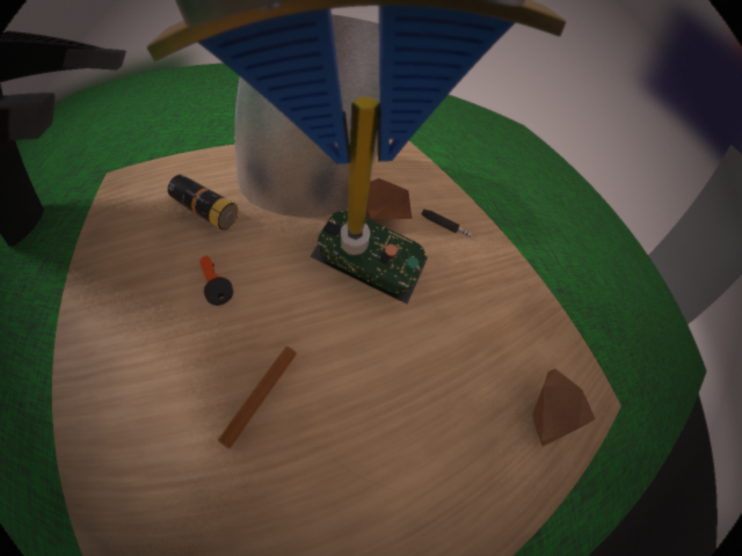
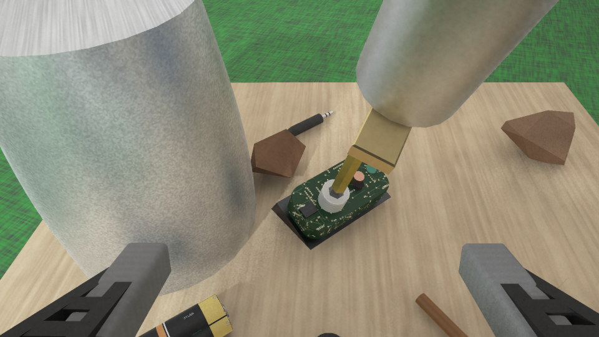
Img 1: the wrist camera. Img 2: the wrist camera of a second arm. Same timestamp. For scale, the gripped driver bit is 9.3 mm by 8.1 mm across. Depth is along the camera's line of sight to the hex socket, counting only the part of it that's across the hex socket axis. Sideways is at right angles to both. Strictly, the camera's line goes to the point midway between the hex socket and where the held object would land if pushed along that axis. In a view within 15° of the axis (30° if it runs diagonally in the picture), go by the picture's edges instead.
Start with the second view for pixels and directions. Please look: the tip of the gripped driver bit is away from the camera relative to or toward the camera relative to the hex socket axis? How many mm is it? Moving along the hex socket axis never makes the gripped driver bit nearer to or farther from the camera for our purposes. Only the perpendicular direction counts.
0.0 mm
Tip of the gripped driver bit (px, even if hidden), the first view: (355, 228)
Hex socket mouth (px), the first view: (355, 232)
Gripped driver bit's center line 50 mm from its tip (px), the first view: (360, 167)
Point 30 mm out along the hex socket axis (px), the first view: (357, 202)
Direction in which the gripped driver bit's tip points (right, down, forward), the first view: [-0.08, 0.33, 0.94]
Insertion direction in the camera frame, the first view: [-0.08, 0.33, 0.94]
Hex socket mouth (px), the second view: (336, 191)
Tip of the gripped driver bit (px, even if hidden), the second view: (338, 187)
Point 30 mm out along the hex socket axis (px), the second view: (350, 166)
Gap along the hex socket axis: 5.5 mm
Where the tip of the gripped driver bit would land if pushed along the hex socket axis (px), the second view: (336, 191)
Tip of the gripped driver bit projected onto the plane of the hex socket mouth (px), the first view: (355, 232)
